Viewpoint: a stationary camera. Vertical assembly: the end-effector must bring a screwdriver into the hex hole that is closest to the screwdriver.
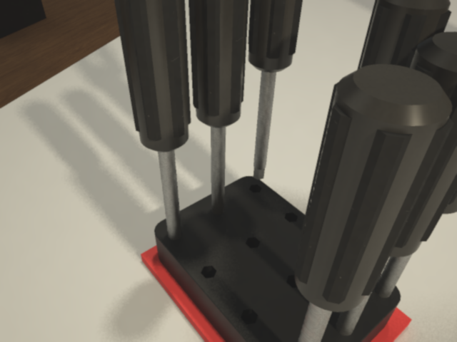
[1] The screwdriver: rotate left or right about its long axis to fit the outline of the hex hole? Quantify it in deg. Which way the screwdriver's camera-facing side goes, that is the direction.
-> Unclear from this view: somewhere between 22 degrees left and 7 degrees right. A closer look or another angle would help.
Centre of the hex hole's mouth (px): (255, 188)
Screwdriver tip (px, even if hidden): (258, 176)
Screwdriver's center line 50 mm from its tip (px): (264, 116)
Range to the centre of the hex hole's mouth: 28.2 cm
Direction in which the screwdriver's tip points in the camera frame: [-0.02, 0.76, 0.65]
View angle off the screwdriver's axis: 49 degrees
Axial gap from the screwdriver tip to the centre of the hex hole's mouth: 11.2 mm
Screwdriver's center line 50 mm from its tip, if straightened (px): (264, 116)
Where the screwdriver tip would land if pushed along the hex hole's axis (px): (257, 187)
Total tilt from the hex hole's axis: 0 degrees
